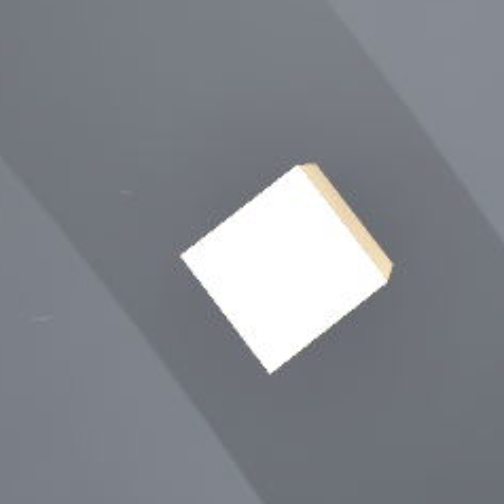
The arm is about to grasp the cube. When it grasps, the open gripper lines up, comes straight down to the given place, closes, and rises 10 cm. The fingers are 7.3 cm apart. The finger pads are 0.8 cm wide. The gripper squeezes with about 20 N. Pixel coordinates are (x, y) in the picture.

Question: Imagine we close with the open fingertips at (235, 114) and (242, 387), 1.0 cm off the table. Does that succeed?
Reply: No
